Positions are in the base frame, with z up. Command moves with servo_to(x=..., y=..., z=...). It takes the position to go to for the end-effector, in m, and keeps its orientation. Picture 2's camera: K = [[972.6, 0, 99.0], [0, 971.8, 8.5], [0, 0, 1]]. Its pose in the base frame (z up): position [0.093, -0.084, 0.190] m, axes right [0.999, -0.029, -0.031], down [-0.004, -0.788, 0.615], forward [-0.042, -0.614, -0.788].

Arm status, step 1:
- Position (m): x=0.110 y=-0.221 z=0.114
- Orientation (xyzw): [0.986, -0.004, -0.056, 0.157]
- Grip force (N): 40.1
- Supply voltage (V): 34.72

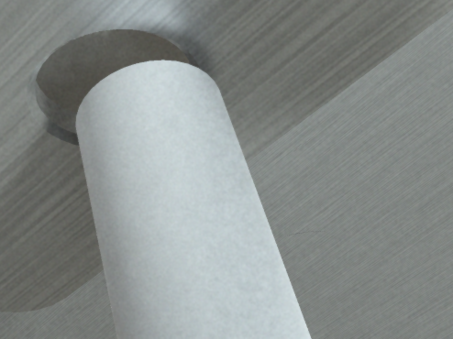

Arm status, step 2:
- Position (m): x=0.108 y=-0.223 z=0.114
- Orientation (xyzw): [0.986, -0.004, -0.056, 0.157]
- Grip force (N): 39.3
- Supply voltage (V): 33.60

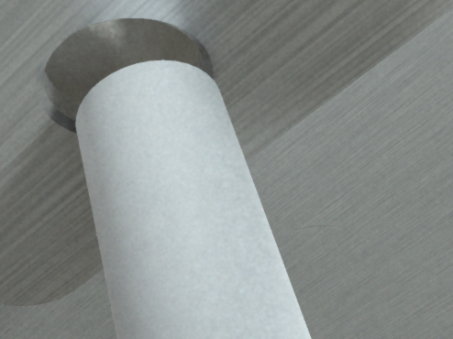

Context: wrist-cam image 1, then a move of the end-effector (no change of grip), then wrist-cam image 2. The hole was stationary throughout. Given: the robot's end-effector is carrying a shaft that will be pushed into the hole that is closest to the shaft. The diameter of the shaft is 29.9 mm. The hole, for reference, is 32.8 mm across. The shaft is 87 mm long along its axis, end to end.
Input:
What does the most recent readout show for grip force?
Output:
39.3 N
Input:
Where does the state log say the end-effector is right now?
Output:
x=0.108 y=-0.223 z=0.114
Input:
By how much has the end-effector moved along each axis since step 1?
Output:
x=-0.002 y=-0.002 z=0.000
